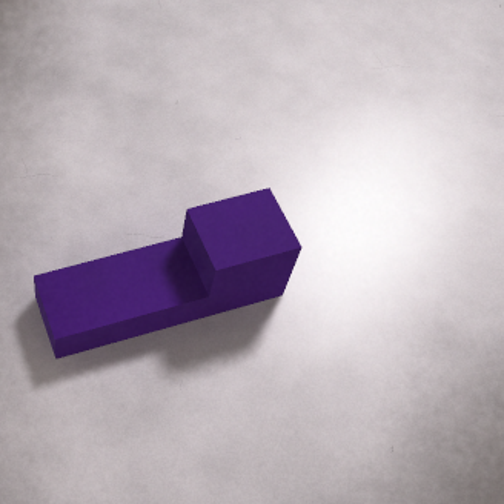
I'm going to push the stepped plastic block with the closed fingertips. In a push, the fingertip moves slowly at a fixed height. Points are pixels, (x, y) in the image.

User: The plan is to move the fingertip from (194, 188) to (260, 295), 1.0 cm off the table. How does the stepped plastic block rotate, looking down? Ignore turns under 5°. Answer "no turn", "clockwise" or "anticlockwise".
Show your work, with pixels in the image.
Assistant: In the image, it goes mostly down.
The center of mass is at (183, 273). Projected to the push's height, it's at (182, 278).
The push's line passes right of the center of mass.
Pushing down, right of the center of mass, turns it clockwise.
Answer: clockwise
